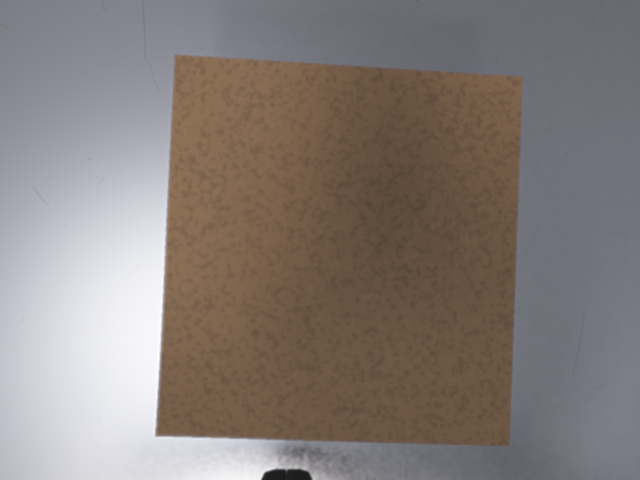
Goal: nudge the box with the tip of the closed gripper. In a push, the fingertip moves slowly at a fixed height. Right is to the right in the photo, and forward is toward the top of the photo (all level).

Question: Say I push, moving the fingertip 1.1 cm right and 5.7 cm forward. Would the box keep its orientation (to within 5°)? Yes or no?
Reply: Yes
